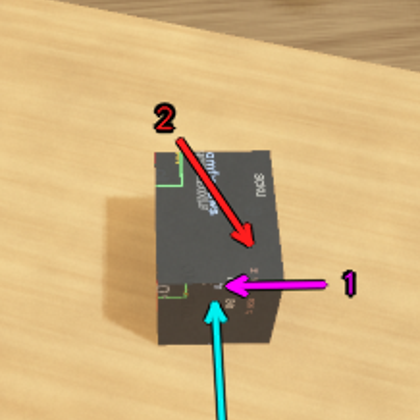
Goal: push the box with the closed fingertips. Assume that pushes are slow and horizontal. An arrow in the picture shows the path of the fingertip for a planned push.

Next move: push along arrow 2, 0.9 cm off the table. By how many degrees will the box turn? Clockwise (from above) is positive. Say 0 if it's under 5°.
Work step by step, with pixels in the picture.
The push goes from (180, 141) to (249, 242).
In the picture, it goes mostly down.
The center of mass is at (213, 249). Projected to the push's height, it's at (211, 268).
The push's line passes right of the center of mass.
Pushing down, right of the center of mass, turns it clockwise.
Answer: 38
